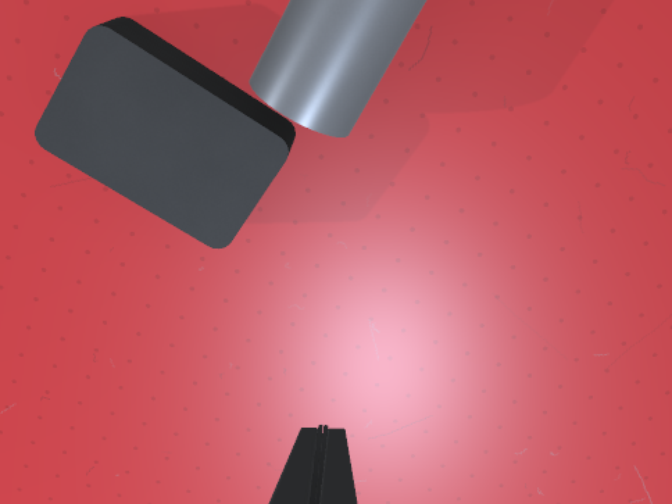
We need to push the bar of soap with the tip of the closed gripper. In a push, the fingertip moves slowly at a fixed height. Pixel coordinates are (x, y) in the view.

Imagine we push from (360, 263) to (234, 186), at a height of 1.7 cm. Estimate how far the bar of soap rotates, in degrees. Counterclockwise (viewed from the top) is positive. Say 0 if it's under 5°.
0
